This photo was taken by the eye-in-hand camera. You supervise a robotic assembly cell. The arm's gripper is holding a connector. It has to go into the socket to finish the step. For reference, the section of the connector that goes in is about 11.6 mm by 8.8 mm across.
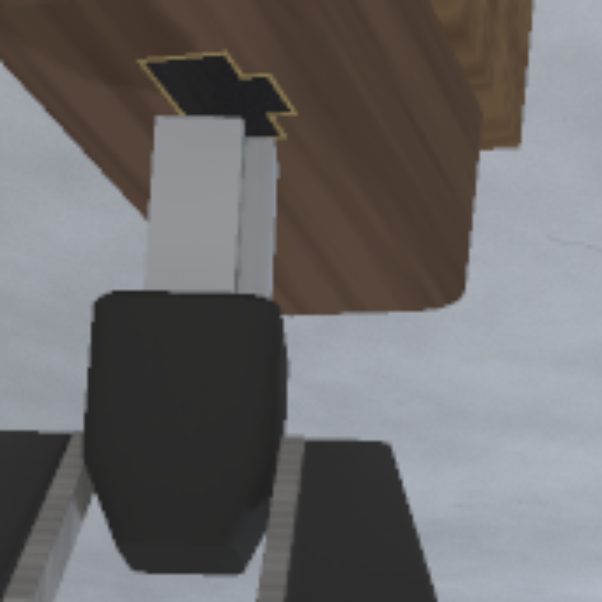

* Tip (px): (206, 148)
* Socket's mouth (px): (214, 99)
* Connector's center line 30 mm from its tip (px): (184, 520)
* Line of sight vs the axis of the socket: 60 degrees
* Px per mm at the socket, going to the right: 12.7
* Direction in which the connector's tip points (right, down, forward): [0.02, -0.96, 0.28]
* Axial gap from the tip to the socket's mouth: 4.4 mm
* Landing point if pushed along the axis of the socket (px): (214, 99)
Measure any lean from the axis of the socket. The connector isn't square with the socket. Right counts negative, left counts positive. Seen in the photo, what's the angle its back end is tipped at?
-6°
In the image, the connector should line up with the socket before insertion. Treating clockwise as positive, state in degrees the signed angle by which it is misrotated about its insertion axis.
+19°
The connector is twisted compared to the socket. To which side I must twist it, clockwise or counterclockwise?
Counterclockwise
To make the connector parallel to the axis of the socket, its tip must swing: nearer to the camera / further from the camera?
Further
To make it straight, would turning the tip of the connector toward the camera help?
No
